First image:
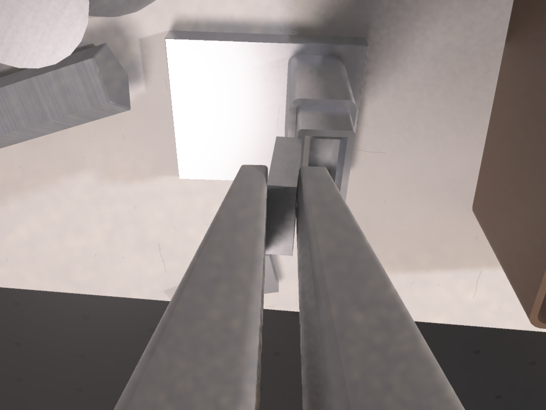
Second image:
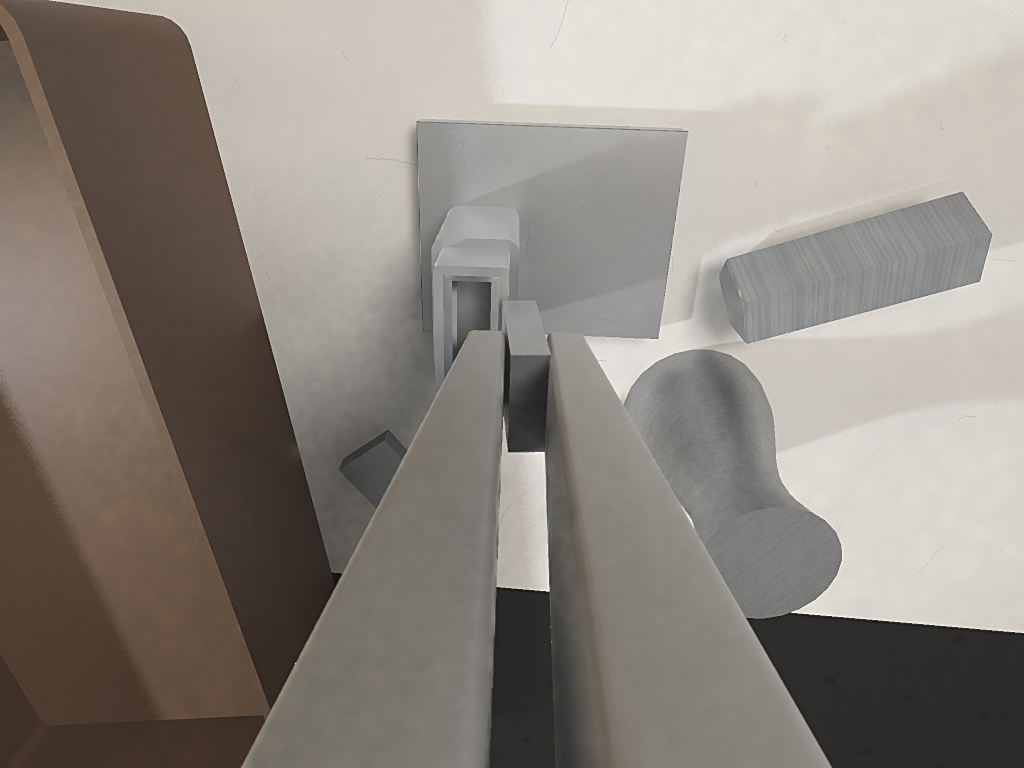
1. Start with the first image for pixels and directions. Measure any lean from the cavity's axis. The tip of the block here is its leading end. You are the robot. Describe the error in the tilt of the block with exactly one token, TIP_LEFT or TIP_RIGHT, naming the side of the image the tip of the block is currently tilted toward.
TIP_RIGHT

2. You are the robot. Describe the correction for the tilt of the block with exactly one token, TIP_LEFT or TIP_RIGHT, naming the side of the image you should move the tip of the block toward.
TIP_LEFT

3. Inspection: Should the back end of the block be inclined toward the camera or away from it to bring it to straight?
The back end should be inclined 3° away from the camera.

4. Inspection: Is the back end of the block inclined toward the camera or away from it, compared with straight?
The back end is inclined 3° toward the camera.

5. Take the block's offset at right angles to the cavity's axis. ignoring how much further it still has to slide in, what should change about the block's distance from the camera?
make it farther

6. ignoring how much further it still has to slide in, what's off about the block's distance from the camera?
it's too close

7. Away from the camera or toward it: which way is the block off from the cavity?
toward

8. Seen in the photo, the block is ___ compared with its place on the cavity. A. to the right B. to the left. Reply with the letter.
B

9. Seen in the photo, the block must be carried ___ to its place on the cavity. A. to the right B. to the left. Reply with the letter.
A

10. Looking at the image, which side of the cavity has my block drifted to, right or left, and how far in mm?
Left, 9 mm
